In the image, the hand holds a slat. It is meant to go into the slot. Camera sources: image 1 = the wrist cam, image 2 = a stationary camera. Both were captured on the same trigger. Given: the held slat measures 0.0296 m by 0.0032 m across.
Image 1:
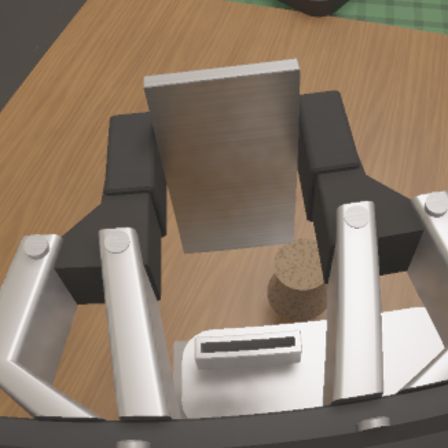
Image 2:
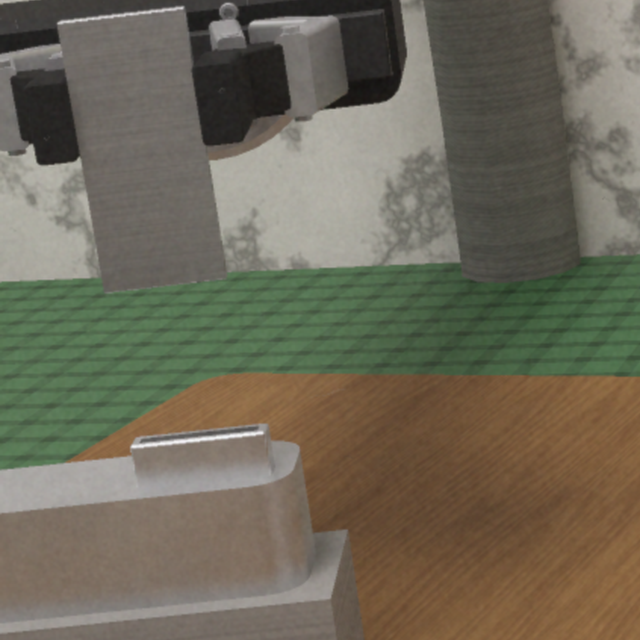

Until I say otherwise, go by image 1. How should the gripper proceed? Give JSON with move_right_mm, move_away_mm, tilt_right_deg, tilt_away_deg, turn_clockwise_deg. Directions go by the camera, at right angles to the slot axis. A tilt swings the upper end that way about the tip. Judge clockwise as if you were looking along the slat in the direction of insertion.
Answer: {"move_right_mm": 0.4, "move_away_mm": -14.3, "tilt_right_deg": 0, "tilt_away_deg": 0, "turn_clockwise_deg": 2}
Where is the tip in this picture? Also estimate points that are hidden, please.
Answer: (238, 244)
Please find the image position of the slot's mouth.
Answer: (248, 345)
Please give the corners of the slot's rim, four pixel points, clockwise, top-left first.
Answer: (200, 342), (294, 335), (295, 346), (200, 353)
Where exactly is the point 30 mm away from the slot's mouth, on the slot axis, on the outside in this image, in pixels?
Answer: (245, 310)
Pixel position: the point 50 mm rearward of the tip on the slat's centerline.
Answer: (226, 126)
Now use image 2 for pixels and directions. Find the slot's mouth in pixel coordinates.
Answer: (199, 434)
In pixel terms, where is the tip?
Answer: (166, 284)
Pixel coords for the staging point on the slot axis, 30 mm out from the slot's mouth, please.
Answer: (180, 320)
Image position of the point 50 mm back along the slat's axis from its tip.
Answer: (131, 79)
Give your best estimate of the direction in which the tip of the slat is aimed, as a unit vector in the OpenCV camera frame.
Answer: [0.11, 0.95, 0.29]
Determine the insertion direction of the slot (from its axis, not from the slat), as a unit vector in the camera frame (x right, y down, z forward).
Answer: [0.11, 0.95, 0.29]
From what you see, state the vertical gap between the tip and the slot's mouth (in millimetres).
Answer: 43 mm
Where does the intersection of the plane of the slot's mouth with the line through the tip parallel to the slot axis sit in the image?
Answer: (194, 452)
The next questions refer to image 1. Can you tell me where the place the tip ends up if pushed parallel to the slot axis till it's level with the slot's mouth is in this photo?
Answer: (243, 305)
